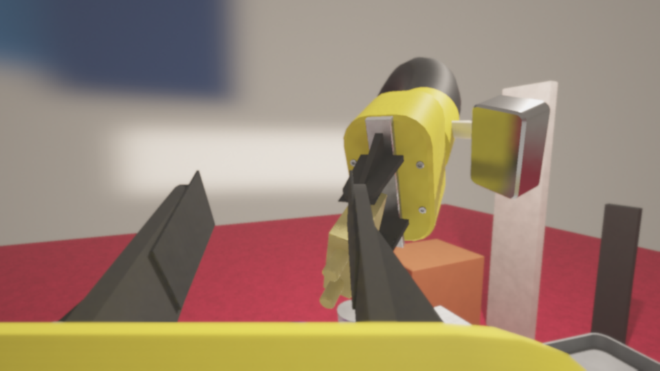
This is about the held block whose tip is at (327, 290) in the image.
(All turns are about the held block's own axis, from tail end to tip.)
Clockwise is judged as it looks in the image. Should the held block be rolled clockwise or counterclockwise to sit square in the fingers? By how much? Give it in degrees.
Counterclockwise, 17°
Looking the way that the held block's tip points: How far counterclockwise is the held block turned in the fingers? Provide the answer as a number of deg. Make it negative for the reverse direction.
+17
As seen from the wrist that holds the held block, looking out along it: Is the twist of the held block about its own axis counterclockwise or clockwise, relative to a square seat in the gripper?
Counterclockwise
